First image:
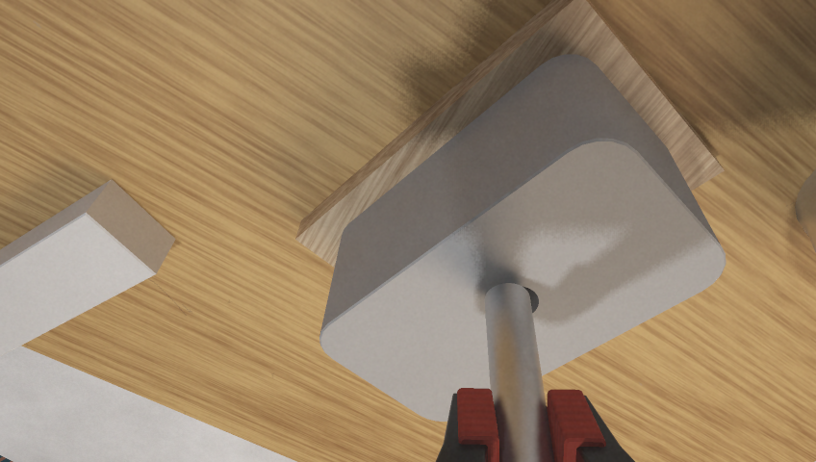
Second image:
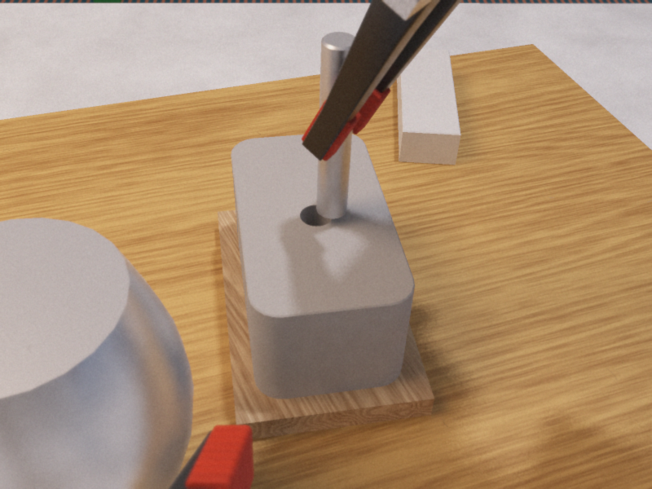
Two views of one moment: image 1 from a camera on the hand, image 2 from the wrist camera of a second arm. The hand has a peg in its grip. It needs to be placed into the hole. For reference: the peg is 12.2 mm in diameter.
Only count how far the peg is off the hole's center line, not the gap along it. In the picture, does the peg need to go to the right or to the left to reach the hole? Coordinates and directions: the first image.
It needs to go to the right.
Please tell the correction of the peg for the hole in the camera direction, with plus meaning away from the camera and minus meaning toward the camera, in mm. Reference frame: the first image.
+6 mm
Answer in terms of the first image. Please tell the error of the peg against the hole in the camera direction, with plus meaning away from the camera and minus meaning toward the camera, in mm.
-6 mm
